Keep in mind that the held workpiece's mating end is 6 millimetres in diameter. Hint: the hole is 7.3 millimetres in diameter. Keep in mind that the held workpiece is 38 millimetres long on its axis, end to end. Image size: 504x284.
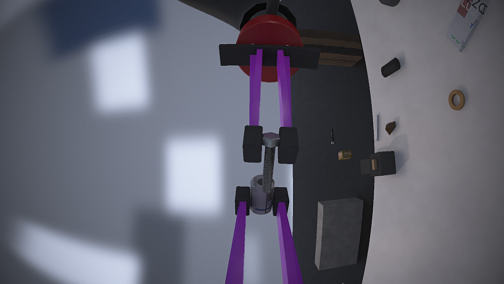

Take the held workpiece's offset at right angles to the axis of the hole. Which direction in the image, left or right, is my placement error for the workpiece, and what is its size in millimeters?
Right, 3 mm
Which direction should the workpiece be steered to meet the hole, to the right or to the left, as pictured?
It should be steered to the left.
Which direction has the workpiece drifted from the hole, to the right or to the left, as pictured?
It has drifted to the right.
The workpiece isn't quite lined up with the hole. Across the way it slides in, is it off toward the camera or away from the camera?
toward
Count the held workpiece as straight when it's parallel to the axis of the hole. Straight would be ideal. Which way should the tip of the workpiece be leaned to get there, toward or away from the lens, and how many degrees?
Away from the lens, 3°
